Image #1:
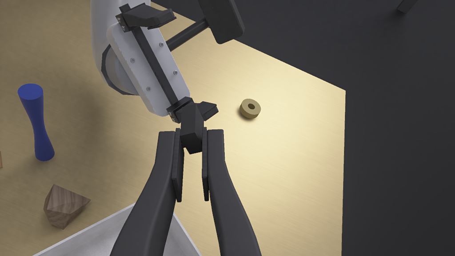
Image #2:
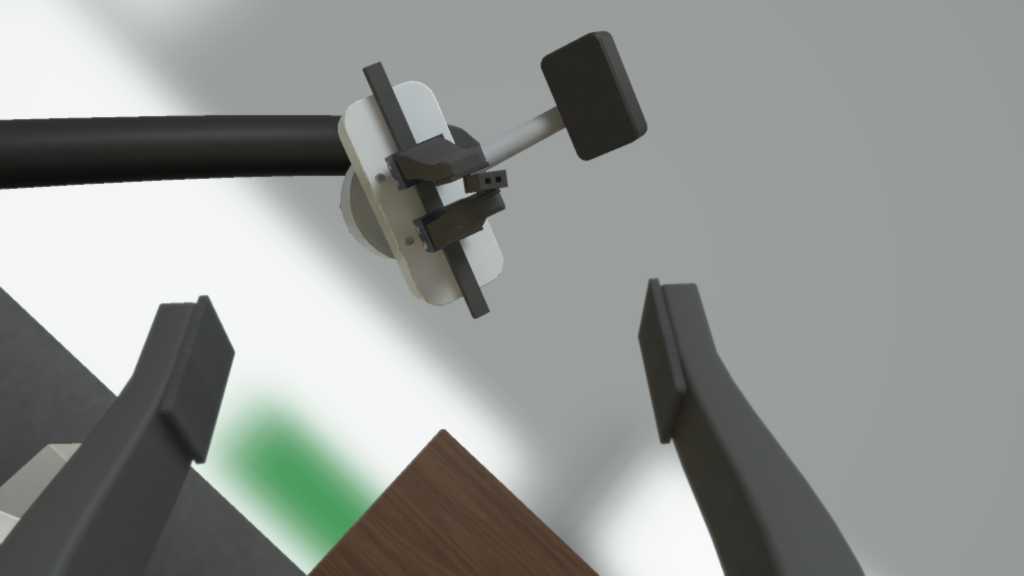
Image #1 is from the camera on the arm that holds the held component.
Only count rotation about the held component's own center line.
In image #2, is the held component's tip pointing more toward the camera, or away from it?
Toward
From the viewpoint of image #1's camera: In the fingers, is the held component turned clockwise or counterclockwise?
Counterclockwise
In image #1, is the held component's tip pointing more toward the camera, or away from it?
Away
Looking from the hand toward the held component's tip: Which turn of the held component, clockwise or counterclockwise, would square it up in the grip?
Clockwise
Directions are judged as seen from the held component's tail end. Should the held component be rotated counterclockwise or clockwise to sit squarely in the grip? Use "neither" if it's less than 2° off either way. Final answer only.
Clockwise
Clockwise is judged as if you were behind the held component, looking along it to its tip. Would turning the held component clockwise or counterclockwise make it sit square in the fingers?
Clockwise
